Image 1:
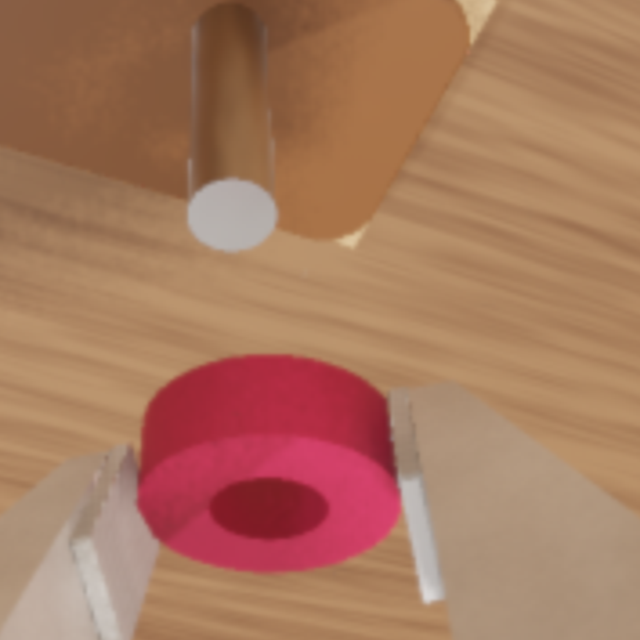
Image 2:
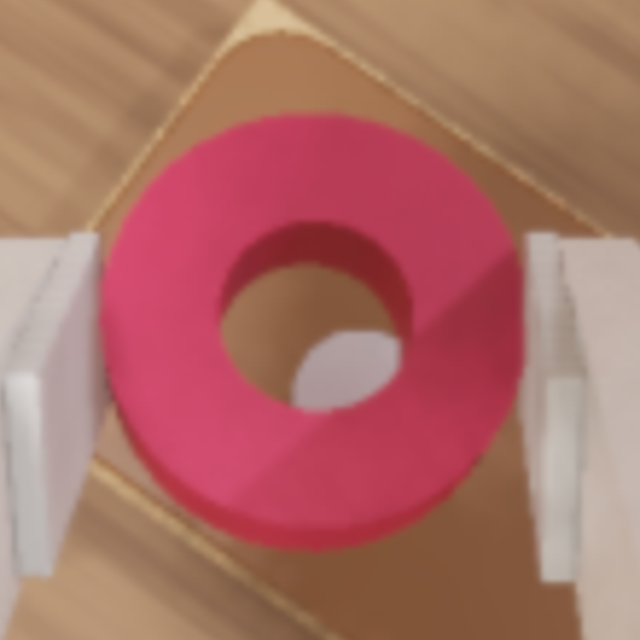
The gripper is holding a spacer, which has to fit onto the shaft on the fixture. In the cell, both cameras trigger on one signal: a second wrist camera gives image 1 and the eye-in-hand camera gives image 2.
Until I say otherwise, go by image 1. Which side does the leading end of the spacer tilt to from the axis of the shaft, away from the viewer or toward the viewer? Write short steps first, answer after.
Leading end at (269, 430)
10 mm back along its center line: (268, 502)
If it were straight, that would be at (272, 494)
The difference has a component of 8.7 px away from the viewer
At about 5.66 px/mm, that's 8.7 / 5.66 = 1.5 mm
Its back end leans asin(1.5 / 10) = 9° that way, so its leading end points toward the viewer
Answer: Toward

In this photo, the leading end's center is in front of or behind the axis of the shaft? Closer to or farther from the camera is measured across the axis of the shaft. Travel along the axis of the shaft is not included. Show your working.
Leading end at (269, 430), shaft at (232, 215)
Gap along the axis ≈ 45.0 mm
Pushed straight on, it lands at (258, 206)
Its miss has a component of 8.2 px toward the viewer
Scale that way ≈ 5.48 px/mm
Offset = 8.2 / 5.48 = 1.5 mm
Answer: In front

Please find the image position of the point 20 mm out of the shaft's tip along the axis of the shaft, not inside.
(233, 304)

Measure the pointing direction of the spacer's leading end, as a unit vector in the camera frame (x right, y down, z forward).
[-0.01, -0.80, 0.60]

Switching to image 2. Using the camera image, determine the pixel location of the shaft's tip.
(360, 396)

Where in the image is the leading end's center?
(307, 353)

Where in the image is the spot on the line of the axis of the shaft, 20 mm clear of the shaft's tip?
(361, 376)

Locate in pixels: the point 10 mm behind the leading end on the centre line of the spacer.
(315, 318)

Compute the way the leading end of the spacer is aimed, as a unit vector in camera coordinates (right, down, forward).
[-0.09, 0.33, 0.94]

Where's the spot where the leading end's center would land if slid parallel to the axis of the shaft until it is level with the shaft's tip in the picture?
(317, 403)

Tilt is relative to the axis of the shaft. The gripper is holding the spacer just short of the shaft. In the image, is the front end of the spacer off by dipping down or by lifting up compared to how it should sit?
down

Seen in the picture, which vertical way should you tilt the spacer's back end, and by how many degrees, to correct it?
Down, 8°

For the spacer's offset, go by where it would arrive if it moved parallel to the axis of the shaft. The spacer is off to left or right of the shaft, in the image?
Left

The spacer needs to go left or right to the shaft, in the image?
Right
